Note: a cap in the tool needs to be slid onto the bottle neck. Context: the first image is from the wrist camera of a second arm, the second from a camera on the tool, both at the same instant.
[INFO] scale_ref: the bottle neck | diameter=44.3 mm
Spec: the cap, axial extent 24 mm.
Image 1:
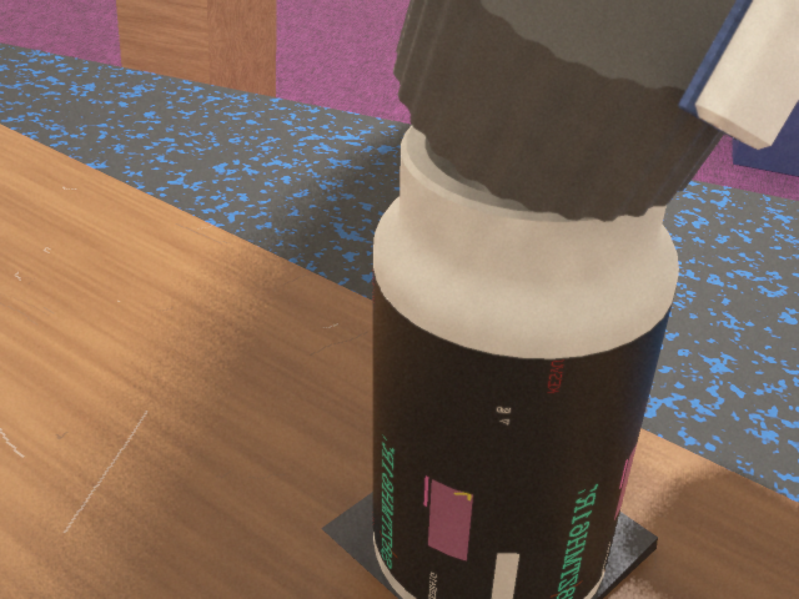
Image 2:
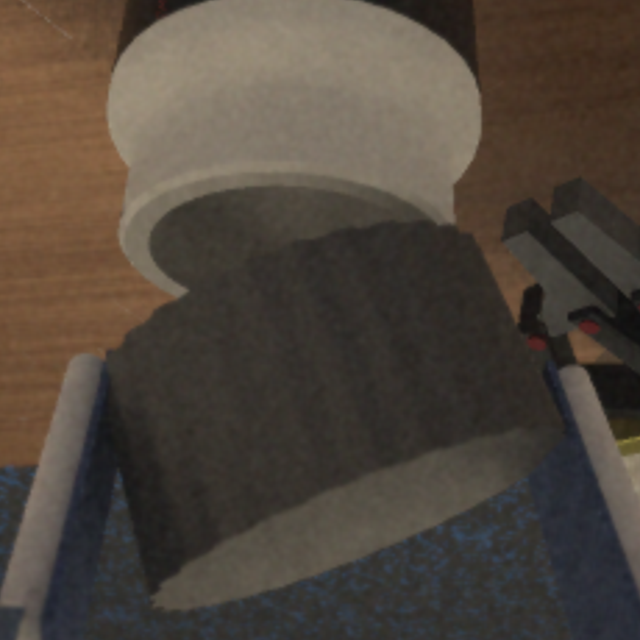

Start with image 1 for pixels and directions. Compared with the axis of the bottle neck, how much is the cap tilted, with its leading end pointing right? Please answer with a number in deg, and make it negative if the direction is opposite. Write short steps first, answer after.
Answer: Leading end at (549, 97)
10 mm back along its center line: (574, 46)
If it were straight, that would be at (557, 34)
The difference has a component of 17.8 px right
At about 6.85 px/mm, that's 17.8 / 6.85 = 2.6 mm
Its rear end leans asin(2.6 / 10) = 15° that way, so its leading end points left
Answer: -15

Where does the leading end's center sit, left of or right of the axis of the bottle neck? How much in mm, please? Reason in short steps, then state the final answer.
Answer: Leading end at (549, 97), bottle neck at (536, 146)
Gap along the axis ≈ 9.3 mm
Pushed straight on, it lands at (543, 151)
Its miss has a component of 7.6 px right
Scale that way ≈ 6.21 px/mm
Offset = 7.6 / 6.21 = 1.2 mm
Answer: right, 1.2 mm

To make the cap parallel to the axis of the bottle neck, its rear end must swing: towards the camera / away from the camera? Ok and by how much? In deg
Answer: away, 16°

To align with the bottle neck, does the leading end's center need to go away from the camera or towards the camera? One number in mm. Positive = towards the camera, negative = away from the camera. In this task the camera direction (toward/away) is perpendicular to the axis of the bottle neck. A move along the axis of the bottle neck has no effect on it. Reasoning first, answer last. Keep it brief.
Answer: Image 1: leading end at (549, 97), bottle neck at (536, 146)
Image 2: leading end at (298, 324), bottle neck at (287, 256)
Let g be the gap along the axis, d the offset away from image 1's camera, and s the offset to the right in image 1
s ≈ 1.2 mm
In image 1 it looks 7.7 mm out along the axis: 0.9 g + 0.44 d = 7.7
In image 2 it looks 8.4 mm out along the axis: 0.9 g - 0.34 d - 0.29 s = 8.4
Solving: g = 9.2 mm, d = -1.3 mm
Answer: -1.3

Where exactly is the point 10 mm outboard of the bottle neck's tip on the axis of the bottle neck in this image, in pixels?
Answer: (542, 88)

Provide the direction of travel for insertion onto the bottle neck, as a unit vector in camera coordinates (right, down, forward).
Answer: [-0.02, 0.80, 0.59]

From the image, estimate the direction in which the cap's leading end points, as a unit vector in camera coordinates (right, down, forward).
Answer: [-0.23, 0.57, 0.79]

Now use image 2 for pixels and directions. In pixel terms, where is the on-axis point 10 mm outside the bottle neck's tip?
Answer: (282, 328)

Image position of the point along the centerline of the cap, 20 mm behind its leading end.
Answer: (353, 483)

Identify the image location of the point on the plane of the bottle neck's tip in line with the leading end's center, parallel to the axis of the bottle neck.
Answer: (301, 257)
